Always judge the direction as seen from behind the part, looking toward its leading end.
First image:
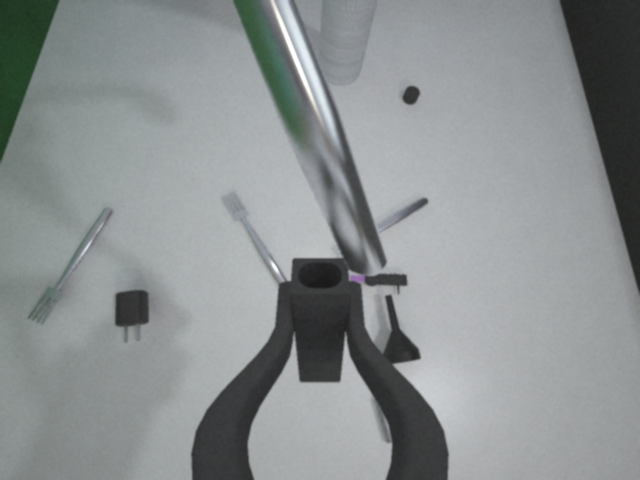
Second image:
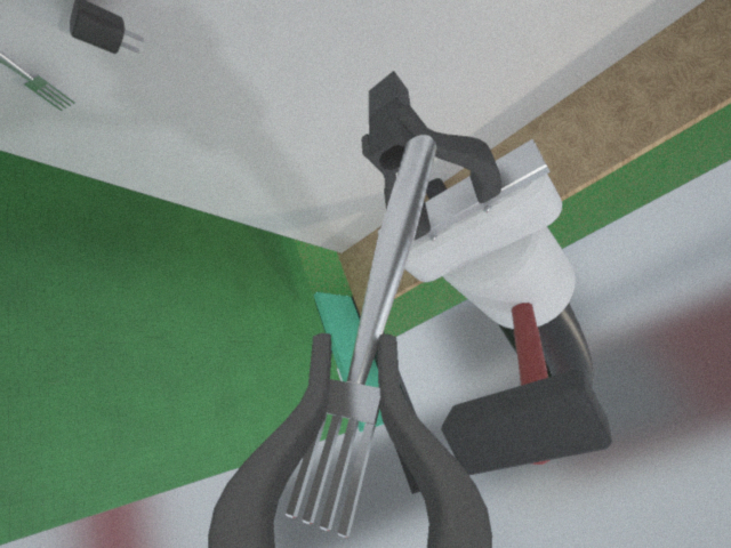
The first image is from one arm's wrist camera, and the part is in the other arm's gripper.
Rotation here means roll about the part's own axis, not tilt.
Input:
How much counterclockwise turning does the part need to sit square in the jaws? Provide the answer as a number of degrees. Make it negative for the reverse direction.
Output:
-22.3
